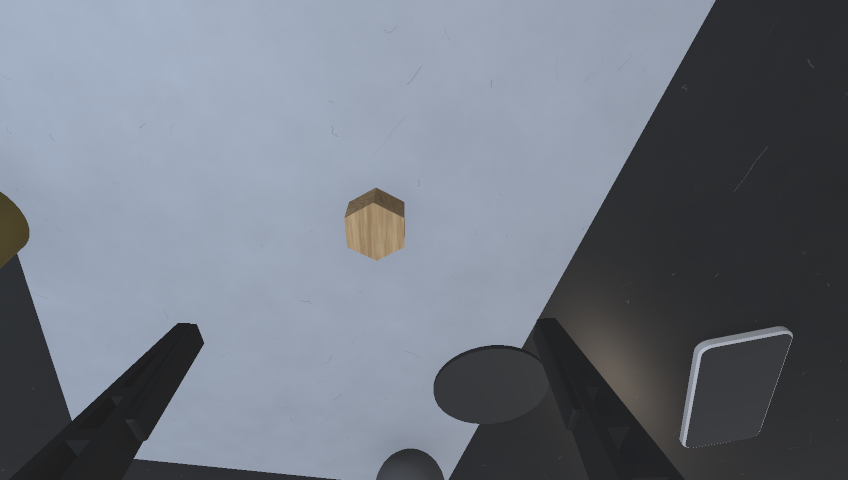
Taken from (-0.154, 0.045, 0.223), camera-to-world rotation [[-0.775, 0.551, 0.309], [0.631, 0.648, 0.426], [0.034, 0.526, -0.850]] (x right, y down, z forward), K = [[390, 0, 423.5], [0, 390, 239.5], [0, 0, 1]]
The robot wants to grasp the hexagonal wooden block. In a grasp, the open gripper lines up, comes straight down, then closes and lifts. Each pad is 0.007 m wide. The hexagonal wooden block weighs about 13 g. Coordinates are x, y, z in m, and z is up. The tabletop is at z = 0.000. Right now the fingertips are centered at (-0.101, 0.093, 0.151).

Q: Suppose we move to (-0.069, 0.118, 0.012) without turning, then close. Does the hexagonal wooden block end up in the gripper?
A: Yes.
